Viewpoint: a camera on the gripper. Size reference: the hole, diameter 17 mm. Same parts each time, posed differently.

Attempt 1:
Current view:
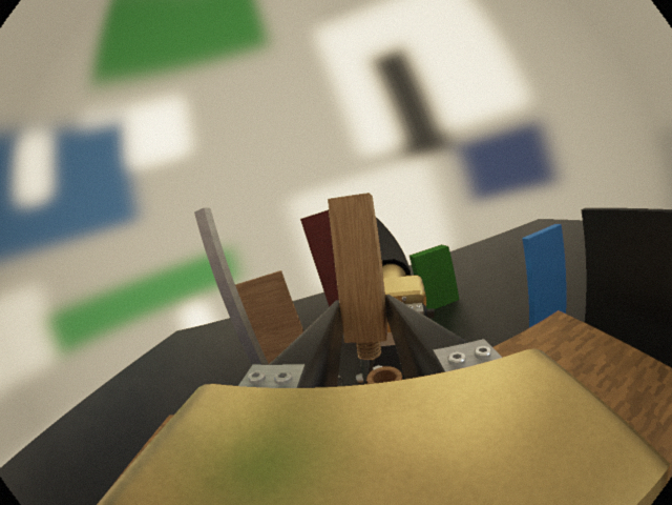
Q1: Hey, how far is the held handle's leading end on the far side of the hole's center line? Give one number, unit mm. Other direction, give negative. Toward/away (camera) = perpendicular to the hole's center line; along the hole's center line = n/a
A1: -4.6

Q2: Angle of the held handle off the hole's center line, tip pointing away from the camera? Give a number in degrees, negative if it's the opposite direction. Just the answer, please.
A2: -3

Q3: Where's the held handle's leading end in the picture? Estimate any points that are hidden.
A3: [369, 354]

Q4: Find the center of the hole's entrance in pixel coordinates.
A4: [384, 376]

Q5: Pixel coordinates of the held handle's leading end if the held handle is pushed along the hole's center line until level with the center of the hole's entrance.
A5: [372, 381]

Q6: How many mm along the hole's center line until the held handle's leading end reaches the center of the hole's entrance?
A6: 24.7 mm

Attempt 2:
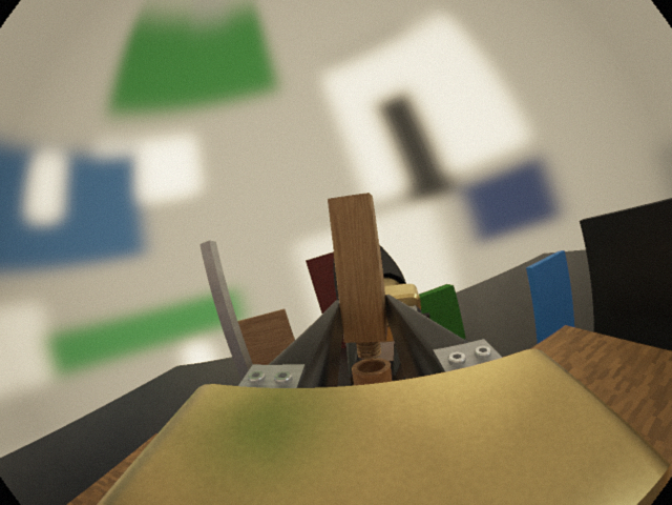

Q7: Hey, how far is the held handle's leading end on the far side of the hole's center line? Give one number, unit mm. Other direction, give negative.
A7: 4.9

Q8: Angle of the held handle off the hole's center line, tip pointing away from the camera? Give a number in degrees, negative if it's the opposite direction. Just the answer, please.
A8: 7

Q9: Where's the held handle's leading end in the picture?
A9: [369, 354]

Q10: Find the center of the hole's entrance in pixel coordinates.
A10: [371, 365]

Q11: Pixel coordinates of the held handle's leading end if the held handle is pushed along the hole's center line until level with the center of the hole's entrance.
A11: [370, 362]

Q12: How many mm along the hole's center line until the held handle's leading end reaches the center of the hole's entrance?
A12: 6.5 mm

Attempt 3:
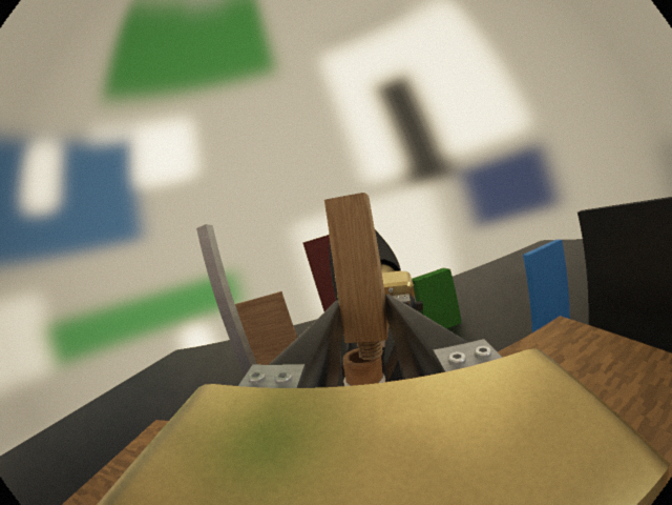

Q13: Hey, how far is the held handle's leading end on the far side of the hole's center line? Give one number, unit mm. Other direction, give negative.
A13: -0.3

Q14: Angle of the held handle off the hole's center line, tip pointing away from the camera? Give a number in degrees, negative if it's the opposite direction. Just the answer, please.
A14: 1

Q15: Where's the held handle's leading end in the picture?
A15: [370, 354]

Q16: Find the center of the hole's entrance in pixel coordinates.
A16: [361, 356]

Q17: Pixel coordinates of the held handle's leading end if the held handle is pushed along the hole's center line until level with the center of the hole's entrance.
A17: [370, 355]

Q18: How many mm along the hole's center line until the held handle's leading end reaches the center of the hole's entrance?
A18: 0.4 mm

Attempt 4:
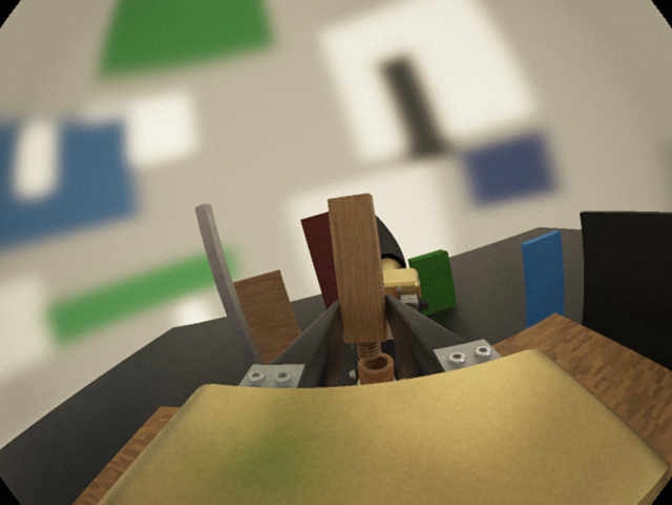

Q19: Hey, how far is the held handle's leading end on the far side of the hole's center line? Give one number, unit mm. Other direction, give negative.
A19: -6.6

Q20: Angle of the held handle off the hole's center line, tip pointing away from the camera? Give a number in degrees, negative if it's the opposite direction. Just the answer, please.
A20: -2

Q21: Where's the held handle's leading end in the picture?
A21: [369, 353]

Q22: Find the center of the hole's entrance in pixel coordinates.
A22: [375, 362]

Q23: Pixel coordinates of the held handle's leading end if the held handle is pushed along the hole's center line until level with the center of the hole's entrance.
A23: [370, 367]

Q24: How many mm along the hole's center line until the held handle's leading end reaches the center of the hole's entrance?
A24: 11.7 mm

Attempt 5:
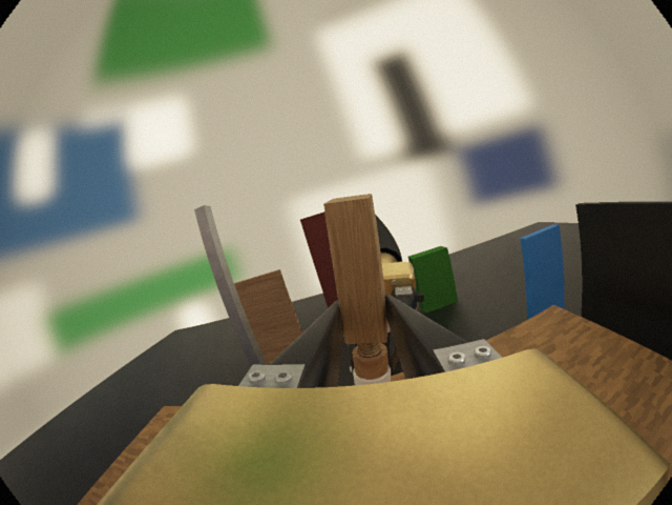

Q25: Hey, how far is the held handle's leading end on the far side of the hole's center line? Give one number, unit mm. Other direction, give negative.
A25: -9.2

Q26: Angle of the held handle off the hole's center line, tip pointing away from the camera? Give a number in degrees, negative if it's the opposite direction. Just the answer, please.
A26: 8

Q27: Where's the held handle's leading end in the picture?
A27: [369, 349]

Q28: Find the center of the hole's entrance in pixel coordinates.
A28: [369, 350]

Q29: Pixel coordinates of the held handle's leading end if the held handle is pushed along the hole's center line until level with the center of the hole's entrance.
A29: [370, 357]

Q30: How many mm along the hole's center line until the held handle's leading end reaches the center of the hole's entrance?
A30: 6.4 mm
